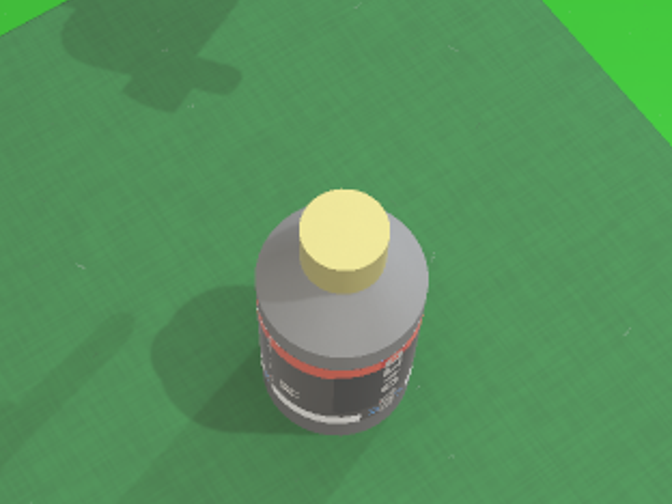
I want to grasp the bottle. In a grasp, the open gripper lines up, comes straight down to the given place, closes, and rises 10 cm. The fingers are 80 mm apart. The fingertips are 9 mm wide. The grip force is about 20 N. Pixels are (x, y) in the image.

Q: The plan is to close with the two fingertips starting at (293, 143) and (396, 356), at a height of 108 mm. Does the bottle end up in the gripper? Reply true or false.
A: true
